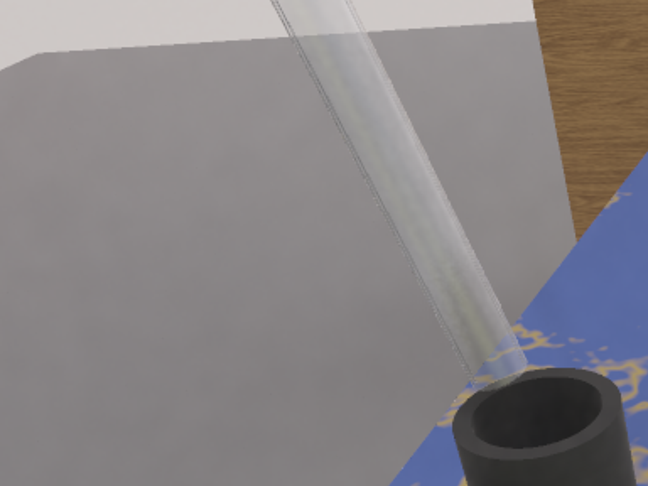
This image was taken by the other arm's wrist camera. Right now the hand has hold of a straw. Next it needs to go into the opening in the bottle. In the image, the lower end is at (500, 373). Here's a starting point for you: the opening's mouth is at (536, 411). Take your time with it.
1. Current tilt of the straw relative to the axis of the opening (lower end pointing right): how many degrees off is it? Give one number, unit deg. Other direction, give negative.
+12
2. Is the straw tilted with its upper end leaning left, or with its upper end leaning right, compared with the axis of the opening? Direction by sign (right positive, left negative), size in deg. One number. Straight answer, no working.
-12
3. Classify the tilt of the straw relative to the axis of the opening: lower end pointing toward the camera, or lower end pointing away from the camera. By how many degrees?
toward, 4°
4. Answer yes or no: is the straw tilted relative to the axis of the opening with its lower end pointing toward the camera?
yes
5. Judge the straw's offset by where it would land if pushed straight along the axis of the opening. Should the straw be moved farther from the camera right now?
No
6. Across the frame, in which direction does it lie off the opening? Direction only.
left
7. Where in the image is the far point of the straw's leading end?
(498, 361)
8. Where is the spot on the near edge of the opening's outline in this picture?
(545, 445)
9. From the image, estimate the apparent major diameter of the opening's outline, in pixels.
134 px
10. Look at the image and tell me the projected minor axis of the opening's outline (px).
67 px
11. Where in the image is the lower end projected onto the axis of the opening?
(531, 386)
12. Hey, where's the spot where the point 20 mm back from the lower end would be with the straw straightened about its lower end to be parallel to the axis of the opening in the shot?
(451, 170)
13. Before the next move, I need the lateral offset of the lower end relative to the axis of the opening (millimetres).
4.5 mm
